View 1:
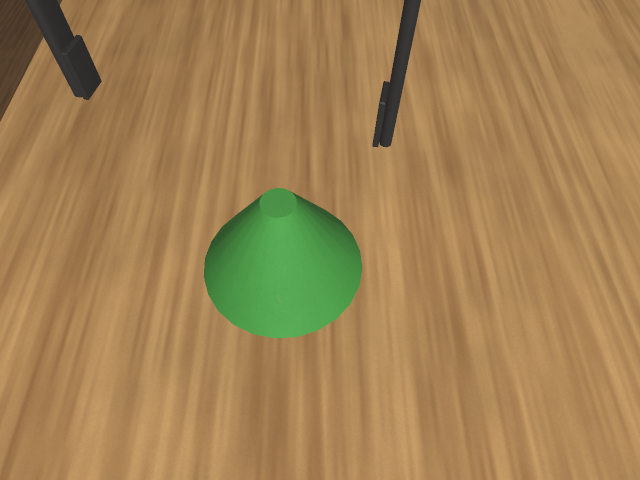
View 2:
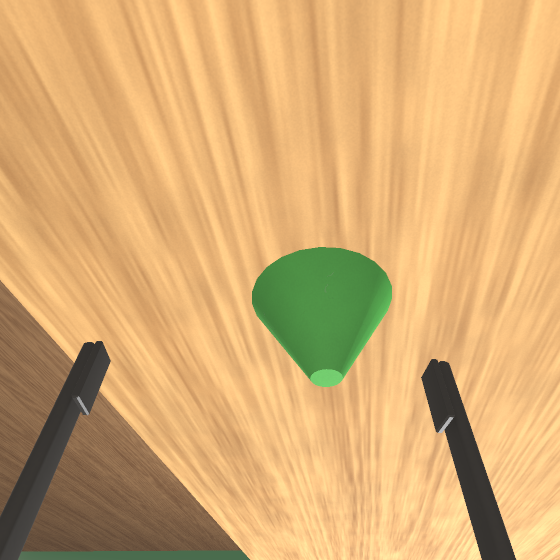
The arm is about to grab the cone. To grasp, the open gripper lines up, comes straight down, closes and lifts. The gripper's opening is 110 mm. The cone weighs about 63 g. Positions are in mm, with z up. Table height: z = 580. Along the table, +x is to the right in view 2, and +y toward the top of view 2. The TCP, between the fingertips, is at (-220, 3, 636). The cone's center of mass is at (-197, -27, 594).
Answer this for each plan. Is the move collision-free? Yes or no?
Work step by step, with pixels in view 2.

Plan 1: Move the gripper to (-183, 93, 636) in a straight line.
Path of the gripper's tip: (267, 359) to (457, 78)
Height above the table: 56 mm to 56 mm
Nothing is in the way.
Answer: Yes
